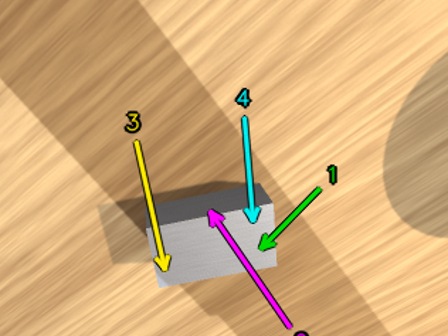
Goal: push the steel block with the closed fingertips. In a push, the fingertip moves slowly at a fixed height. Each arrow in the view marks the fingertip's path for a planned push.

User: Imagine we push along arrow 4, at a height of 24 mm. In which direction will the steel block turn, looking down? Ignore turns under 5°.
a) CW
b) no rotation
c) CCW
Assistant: a
